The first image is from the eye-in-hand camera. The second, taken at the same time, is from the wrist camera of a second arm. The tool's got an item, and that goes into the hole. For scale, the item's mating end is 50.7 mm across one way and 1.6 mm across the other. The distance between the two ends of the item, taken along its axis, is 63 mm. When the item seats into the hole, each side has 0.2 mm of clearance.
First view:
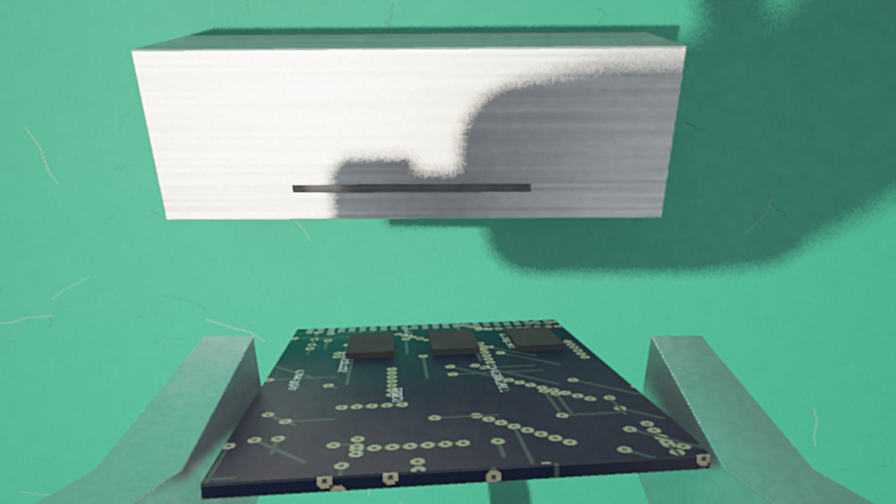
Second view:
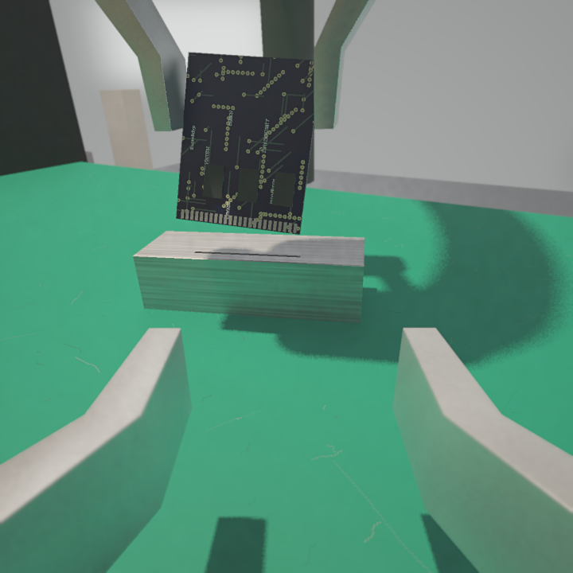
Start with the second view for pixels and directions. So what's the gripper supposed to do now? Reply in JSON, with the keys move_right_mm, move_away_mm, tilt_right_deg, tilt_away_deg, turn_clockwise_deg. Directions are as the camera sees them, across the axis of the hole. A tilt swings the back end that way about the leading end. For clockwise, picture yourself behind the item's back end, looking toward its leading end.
{"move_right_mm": 3.1, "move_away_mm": 22.0, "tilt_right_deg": -11, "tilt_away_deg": -15, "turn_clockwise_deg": 0}
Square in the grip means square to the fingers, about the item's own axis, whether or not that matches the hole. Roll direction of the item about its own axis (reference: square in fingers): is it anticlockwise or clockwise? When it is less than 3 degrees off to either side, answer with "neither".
neither
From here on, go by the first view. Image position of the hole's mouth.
(411, 188)
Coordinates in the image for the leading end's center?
(428, 327)
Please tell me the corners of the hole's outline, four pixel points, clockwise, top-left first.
(292, 184), (529, 183), (529, 192), (293, 193)
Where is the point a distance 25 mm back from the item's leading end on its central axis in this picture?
(437, 364)
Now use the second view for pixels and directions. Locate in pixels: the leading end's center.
(236, 226)
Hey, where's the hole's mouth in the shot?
(246, 254)
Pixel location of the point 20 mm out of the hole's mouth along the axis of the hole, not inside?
(243, 212)
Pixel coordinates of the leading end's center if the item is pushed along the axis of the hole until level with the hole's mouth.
(241, 274)
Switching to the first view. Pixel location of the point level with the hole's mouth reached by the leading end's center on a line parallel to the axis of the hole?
(430, 279)
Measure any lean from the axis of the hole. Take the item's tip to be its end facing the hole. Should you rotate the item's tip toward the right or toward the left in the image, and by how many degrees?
Toward the right, 3°
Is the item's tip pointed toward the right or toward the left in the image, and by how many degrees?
Toward the left, 3°
